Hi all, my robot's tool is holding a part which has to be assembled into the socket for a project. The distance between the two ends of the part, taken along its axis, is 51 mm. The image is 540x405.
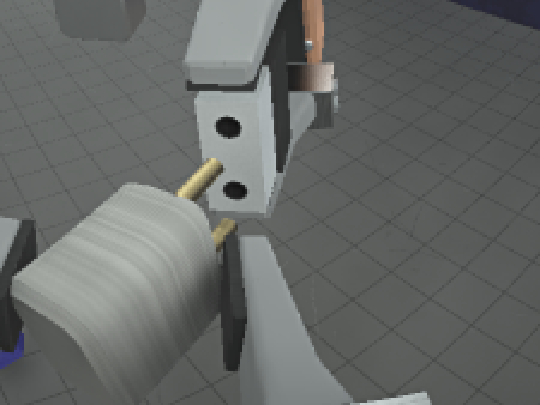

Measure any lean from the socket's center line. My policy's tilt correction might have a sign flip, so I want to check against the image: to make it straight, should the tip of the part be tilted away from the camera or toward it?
The tip should be tilted away from the camera.

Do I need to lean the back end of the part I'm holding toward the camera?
Yes.

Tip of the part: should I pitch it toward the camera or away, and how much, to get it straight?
Away, 11.2°

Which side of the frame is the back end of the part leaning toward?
Left

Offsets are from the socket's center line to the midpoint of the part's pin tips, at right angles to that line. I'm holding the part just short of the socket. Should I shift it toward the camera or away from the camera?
I should shift it toward the camera.

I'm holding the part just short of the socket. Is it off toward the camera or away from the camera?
It's off away from the camera.

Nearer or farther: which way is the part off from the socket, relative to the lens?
Farther

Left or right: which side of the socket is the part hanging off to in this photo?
right

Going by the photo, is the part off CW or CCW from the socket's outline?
It's off 3.3° CCW.

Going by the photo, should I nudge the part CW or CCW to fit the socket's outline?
Nudge it 3.3° CW.

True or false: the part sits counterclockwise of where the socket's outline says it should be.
True.

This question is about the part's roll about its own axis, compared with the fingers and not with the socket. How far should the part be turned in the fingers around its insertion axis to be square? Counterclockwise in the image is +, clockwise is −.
-16.9°

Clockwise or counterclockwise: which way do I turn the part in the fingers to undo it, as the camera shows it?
clockwise
